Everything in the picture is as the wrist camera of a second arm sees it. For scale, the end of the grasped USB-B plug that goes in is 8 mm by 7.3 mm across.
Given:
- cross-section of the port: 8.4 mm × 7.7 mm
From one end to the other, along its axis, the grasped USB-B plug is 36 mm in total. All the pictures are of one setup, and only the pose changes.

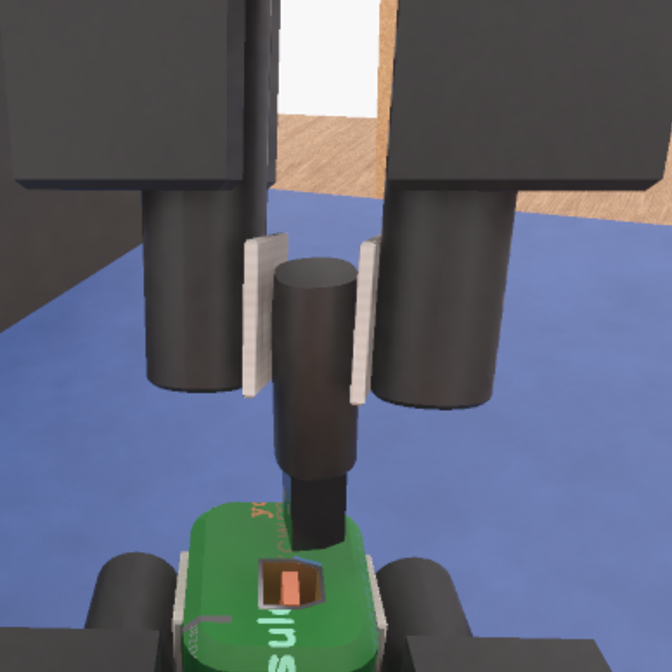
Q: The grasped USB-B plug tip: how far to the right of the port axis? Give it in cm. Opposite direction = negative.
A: 0.25

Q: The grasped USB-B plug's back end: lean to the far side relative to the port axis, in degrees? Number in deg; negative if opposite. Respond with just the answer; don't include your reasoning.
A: 4

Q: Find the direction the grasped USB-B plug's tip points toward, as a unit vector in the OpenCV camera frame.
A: [0.06, 0.83, 0.55]

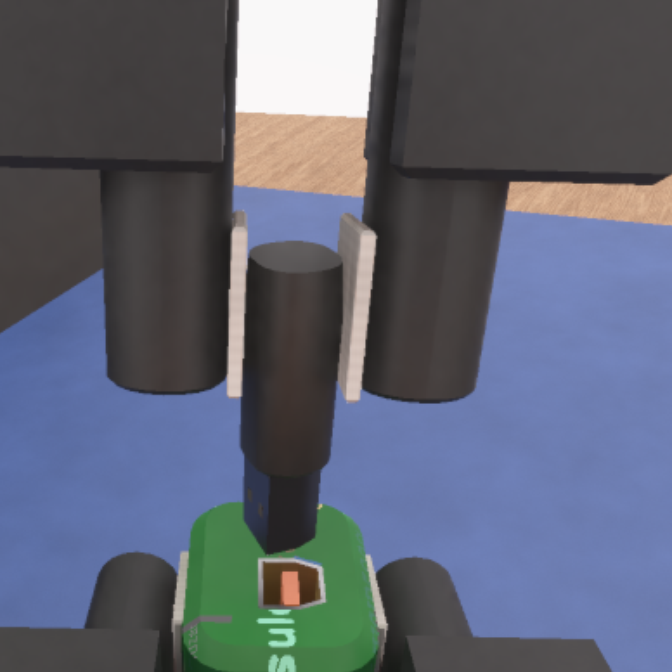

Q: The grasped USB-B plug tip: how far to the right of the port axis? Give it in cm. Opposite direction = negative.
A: -0.19

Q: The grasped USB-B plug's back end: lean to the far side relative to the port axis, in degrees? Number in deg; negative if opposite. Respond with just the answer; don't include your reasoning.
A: 3

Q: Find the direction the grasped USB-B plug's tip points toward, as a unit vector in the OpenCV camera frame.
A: [0.00, 0.83, 0.56]

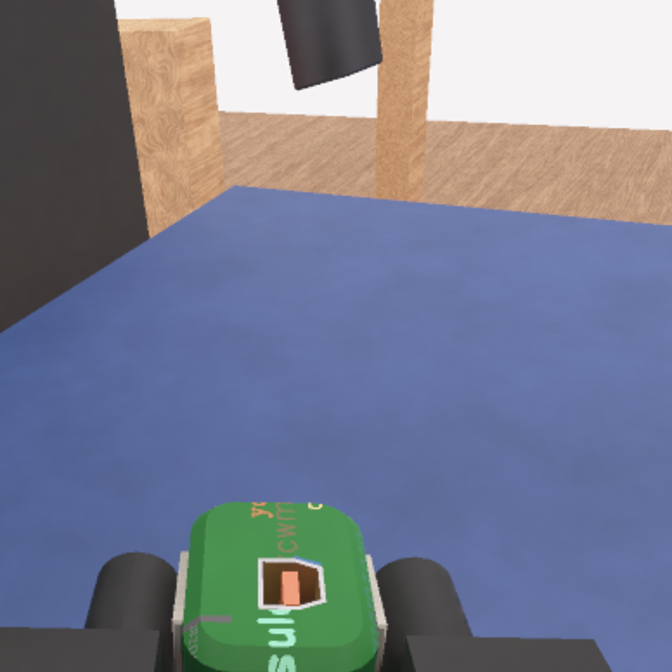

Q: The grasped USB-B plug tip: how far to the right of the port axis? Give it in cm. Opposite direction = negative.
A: 0.05

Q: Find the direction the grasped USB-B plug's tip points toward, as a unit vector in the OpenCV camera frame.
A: [0.27, 0.76, 0.59]

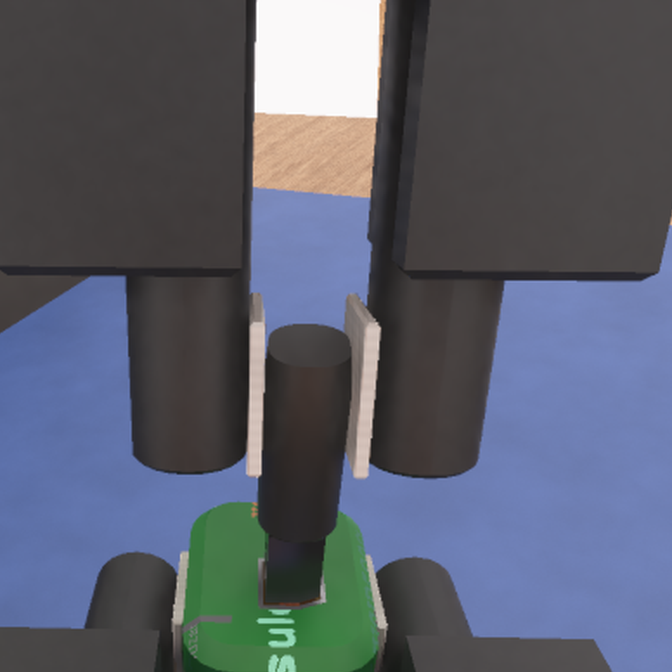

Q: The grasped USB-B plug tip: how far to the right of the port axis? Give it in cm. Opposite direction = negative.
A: 0.00

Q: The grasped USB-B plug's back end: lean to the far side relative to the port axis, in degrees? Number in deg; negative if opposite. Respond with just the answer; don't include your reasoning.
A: 0

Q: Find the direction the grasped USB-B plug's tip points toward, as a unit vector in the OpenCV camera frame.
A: [0.00, 0.79, 0.61]

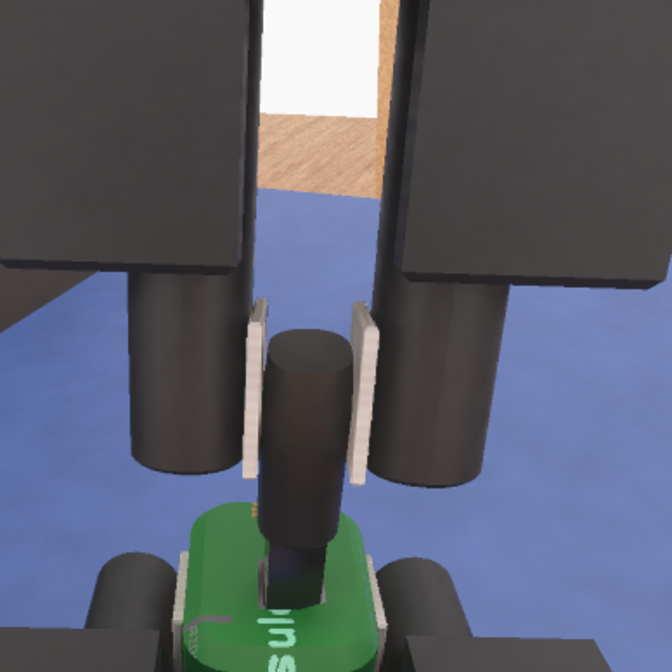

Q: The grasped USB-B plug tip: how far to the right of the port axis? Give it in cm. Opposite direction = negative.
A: 0.01

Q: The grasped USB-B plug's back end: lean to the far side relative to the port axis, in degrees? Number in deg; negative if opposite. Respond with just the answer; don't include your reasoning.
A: 0

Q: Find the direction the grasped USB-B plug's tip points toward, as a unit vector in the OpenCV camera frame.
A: [0.00, 0.79, 0.61]

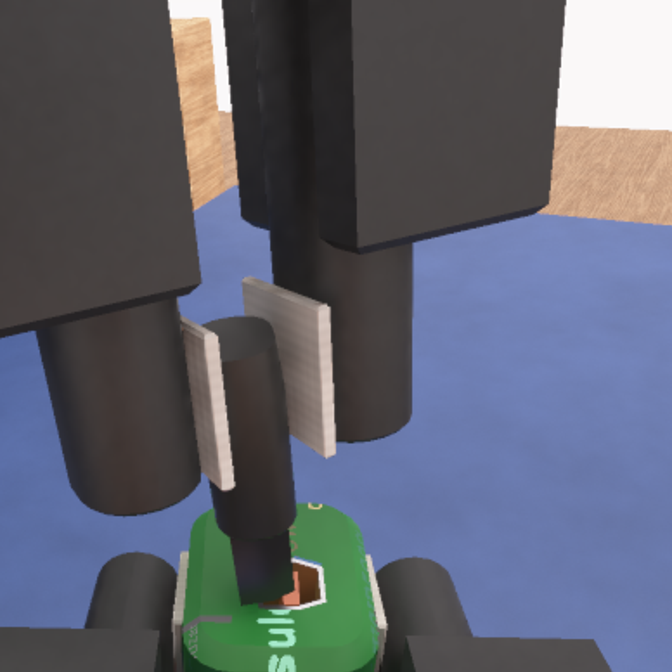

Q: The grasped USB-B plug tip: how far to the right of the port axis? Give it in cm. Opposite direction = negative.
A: -0.36

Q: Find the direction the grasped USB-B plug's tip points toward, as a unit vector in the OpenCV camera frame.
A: [0.13, 0.79, 0.60]
